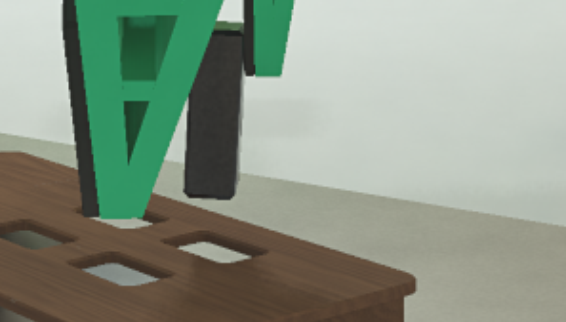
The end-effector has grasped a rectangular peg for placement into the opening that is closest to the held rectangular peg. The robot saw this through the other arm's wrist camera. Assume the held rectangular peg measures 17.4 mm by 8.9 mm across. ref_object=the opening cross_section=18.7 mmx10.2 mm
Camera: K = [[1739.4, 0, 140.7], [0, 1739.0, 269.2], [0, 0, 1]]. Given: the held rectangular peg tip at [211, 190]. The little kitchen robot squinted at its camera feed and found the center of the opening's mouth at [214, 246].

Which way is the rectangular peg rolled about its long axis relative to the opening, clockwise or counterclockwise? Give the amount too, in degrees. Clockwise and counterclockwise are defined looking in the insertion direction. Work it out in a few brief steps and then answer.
Across its tip, its midline runs from [191, 189] to [231, 192]
Matched to the opening, that would run from [195, 192] to [227, 189]
So it's rolled about 42° clockwise
Answer: 42° clockwise
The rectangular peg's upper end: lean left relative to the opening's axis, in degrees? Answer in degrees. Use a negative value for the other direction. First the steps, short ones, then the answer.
Tip at [211, 190]
20 mm back along its center line: [217, 77]
If it were straight, that would be at [209, 78]
The difference has a component of 7.7 px right
At about 5.79 px/mm, that's 7.7 / 5.79 = 1.3 mm
Its upper end leans asin(1.3 / 20) = 4° that way, so its tip points left
Answer: -4
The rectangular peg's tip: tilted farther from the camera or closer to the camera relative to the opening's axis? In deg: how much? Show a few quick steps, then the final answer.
Tip at [211, 190]
20 mm back along its center line: [217, 77]
If it were straight, that would be at [209, 78]
The difference has a component of 1.3 px farther from the camera
At about 1.07 px/mm, that's 1.3 / 1.07 = 1.2 mm
Its upper end leans asin(1.2 / 20) = 3° that way, so its tip points closer to the camera
Answer: 3° closer
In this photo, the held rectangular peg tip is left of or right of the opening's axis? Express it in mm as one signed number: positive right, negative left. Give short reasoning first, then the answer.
Tip at [211, 190], opening at [214, 246]
Gap along the axis ≈ 10.0 mm
Pushed straight in, it lands at [212, 245]
Its miss has a component of 1.6 px left
Scale that way ≈ 5.64 px/mm
Offset = 1.6 / 5.64 = 0.3 mm
Answer: -0.3
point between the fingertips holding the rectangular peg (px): [218, 64]
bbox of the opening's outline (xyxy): [159, 230, 270, 263]
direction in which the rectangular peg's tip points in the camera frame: [-0.04, 0.97, 0.23]
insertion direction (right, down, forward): [0.03, 0.96, 0.29]
